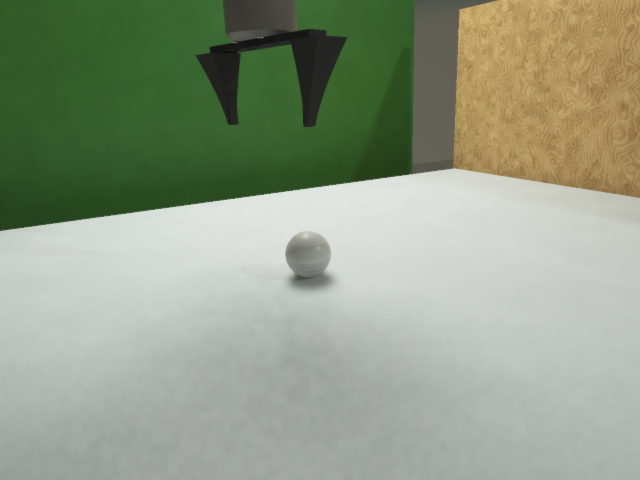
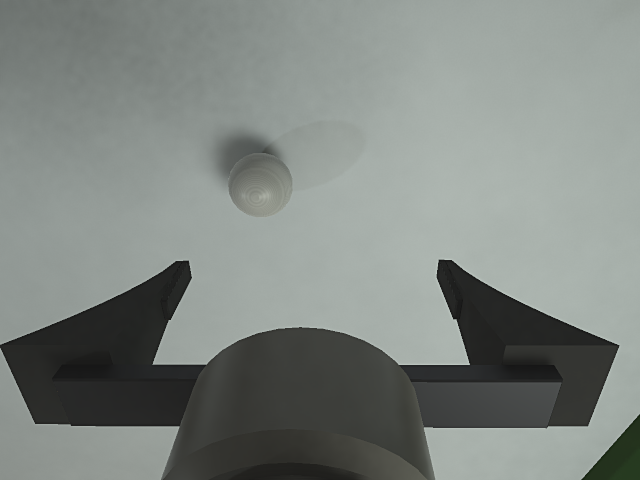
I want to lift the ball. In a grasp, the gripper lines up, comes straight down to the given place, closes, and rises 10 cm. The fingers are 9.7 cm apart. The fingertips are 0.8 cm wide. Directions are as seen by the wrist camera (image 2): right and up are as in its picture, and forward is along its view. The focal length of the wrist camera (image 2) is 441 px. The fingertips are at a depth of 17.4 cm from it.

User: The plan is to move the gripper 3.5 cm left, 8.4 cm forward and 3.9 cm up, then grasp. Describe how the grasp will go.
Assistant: It slips out of the fingers as they lift.

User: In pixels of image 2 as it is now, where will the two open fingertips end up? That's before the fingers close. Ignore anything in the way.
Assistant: (172, 192) and (338, 190)
